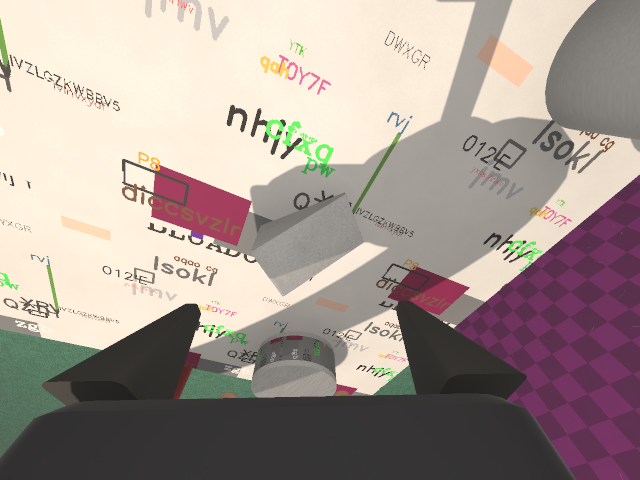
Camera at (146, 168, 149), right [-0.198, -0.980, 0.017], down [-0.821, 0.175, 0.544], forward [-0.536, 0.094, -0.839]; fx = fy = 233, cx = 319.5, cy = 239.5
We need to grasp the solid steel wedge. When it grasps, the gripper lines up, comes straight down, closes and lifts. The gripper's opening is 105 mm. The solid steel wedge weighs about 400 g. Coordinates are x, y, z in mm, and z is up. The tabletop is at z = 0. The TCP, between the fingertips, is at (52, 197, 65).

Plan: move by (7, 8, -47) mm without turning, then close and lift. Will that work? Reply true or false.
false

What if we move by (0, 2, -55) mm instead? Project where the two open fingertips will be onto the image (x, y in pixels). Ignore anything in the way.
(227, 249) and (372, 248)

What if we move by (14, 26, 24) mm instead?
(100, 340) and (350, 336)

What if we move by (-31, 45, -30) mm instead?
(178, 313) and (323, 310)

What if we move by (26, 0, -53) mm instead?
(213, 218) and (372, 216)
